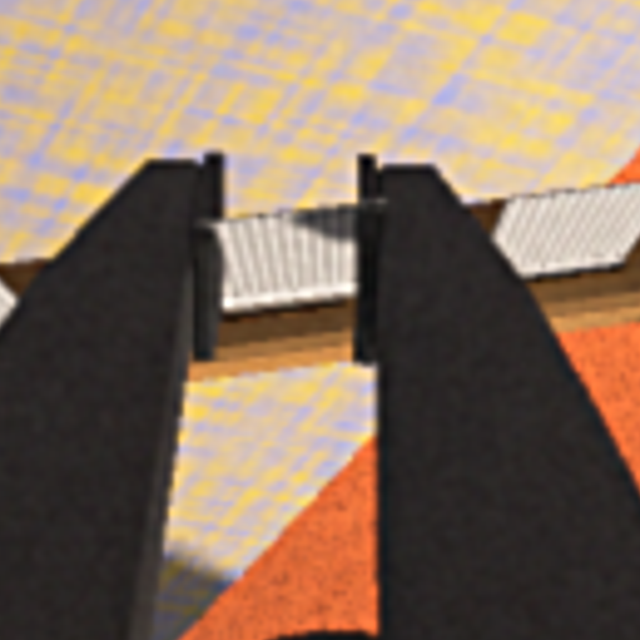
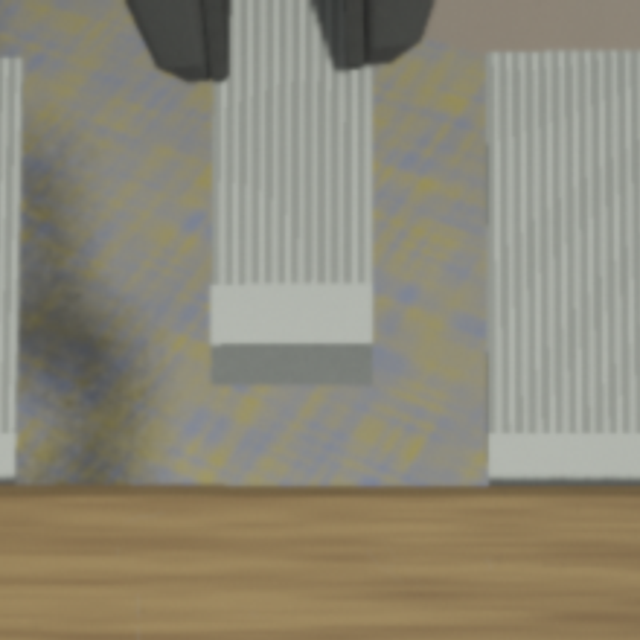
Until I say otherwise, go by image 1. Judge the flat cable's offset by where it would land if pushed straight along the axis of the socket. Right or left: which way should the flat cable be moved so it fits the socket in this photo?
left
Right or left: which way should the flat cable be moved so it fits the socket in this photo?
left
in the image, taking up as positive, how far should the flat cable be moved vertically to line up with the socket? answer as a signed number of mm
+0.9 mm
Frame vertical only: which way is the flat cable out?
Toward the bottom
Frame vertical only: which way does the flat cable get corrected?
Toward the top
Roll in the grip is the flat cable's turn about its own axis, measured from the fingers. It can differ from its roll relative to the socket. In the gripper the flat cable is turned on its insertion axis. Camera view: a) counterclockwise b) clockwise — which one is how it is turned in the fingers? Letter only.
a
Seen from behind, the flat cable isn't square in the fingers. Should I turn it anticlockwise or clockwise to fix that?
clockwise
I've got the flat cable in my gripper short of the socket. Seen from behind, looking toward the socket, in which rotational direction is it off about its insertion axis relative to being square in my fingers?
Counter-clockwise
